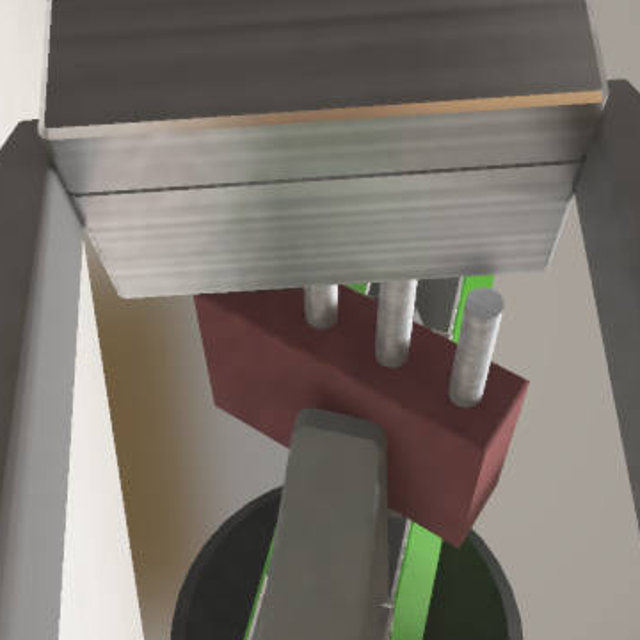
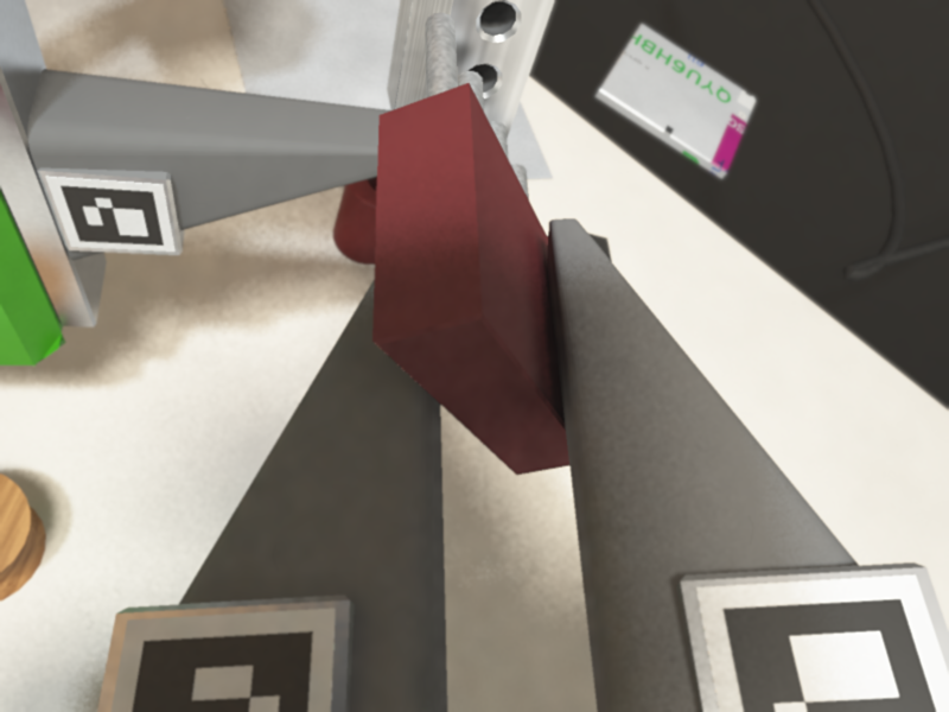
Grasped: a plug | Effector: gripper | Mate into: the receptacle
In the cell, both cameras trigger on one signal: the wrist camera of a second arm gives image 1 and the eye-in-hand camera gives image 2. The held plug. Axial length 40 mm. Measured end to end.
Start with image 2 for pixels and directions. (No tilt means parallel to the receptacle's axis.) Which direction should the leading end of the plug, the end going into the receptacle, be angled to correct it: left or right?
left
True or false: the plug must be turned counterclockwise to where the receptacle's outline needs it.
False
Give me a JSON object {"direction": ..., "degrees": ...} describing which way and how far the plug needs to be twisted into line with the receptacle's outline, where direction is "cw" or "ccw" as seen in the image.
{"direction": "cw", "degrees": 35}
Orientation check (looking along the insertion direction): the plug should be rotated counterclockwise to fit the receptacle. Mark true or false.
False
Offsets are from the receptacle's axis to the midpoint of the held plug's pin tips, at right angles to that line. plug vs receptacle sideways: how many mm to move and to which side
0.9 mm, left
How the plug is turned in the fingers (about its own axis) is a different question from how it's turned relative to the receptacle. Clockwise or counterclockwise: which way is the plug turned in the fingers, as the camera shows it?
counterclockwise
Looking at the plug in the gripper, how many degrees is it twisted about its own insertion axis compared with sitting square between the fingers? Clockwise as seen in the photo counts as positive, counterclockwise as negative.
-19°
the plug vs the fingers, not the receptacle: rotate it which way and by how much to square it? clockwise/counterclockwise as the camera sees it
clockwise, 19°
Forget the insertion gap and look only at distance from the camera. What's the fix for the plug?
Move it away from the camera.
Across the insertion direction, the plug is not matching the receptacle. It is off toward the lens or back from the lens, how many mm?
Toward the lens, 2.4 mm.
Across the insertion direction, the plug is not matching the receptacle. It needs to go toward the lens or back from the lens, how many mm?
Back from the lens, 2.4 mm.
